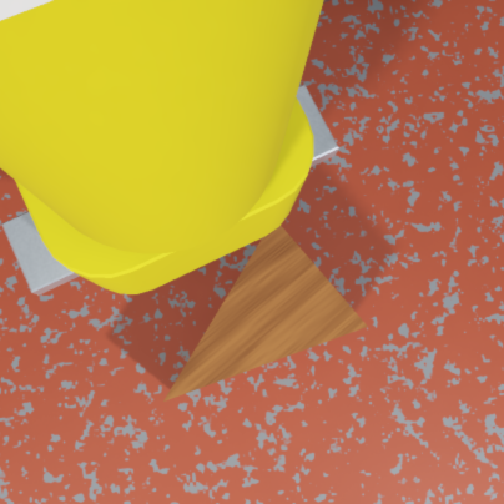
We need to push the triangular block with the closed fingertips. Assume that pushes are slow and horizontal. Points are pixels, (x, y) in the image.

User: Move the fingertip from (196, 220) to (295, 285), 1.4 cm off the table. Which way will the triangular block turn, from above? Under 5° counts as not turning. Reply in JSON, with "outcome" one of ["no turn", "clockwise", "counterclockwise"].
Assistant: {"outcome": "clockwise"}

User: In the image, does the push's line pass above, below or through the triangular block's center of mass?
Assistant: Above it

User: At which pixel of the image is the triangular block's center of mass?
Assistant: (264, 317)

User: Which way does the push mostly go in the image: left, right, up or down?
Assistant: right
